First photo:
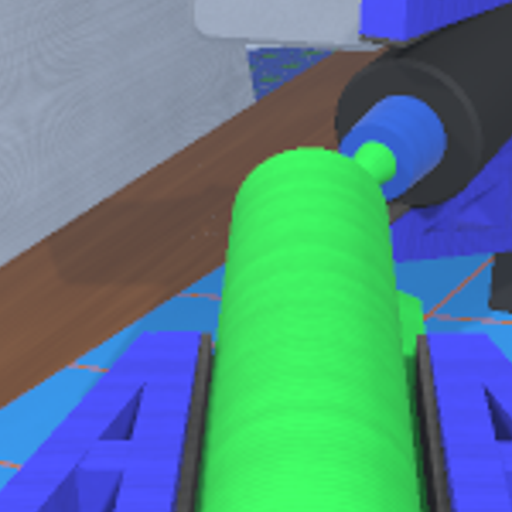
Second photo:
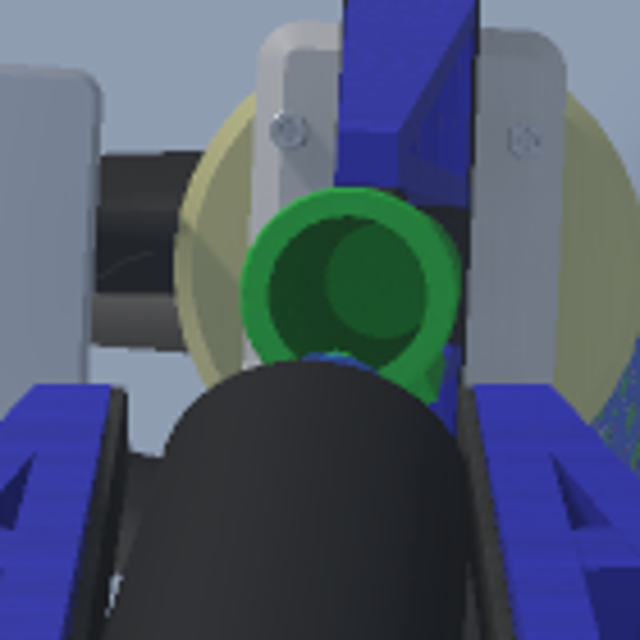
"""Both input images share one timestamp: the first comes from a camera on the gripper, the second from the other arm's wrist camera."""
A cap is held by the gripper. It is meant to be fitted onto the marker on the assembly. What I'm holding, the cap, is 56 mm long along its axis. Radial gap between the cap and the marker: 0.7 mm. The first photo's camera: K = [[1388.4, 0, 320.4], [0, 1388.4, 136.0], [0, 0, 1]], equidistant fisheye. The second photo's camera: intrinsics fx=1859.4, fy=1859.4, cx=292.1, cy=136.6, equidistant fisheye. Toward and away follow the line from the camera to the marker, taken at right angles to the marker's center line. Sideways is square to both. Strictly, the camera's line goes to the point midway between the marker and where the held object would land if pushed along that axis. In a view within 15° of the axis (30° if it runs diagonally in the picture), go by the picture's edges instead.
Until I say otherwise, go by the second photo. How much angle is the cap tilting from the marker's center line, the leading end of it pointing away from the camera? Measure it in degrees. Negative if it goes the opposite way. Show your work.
Leading end at (347, 295)
50 mm back along its center line: (384, 279)
If it were straight, that would be at (395, 44)
The difference has a component of 213.0 px away from the camera
At about 10.12 px/mm, that's 213.0 / 10.12 = 21.0 mm
Its back end leans asin(21.0 / 50) = 25° that way, so its leading end points towards the camera
Answer: -25

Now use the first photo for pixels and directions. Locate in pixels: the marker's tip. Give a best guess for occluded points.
(354, 182)

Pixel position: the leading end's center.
(310, 219)

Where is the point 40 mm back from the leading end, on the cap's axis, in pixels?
(308, 473)

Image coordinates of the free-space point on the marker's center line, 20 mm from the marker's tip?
(260, 266)

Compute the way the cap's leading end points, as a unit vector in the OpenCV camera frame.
[0.00, -0.37, 0.93]

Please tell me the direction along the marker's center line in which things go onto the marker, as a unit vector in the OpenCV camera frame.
[0.42, -0.34, 0.84]

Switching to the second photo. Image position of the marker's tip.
(337, 370)

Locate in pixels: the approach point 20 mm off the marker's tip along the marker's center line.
(363, 231)

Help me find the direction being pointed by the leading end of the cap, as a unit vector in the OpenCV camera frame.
[-0.10, -0.06, -0.99]

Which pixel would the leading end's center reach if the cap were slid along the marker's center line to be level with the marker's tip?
(332, 370)

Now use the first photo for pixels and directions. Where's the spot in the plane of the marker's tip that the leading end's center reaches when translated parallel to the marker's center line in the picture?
(354, 179)

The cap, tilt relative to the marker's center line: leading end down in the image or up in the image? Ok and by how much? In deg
Up, 18 degrees

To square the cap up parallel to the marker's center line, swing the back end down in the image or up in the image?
Up

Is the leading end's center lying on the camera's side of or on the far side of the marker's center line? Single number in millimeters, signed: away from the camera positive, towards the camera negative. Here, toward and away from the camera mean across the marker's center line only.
-0.2
